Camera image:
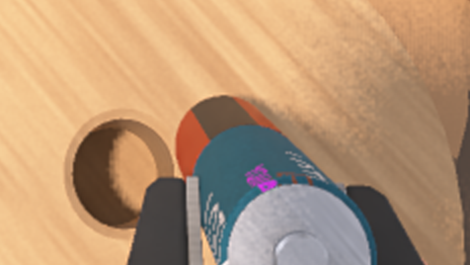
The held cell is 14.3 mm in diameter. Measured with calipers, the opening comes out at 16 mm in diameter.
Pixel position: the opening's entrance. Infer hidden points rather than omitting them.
[124, 172]

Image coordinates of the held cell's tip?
[224, 146]

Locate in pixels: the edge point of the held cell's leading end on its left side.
[174, 145]

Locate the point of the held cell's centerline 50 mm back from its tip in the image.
[299, 259]

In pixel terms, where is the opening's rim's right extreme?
[176, 172]

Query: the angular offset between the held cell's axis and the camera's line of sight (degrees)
13°

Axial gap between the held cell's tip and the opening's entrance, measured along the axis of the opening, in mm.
Can't tell exactly from nearly end-on: about 2 to 18 mm. A side view would settle it.

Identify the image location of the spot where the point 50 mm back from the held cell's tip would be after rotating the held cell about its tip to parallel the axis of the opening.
[328, 120]

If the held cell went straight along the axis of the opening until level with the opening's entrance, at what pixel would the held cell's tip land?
[208, 150]

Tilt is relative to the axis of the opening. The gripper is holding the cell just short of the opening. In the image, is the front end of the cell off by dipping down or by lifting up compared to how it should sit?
up

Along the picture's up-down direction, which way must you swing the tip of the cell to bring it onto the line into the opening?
Downward

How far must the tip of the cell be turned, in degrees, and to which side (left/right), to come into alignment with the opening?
4 degrees, left

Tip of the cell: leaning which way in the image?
Right

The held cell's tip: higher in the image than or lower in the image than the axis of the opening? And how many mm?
Higher, 3.2 mm

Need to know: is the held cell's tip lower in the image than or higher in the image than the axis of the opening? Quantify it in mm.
Higher, 3.2 mm
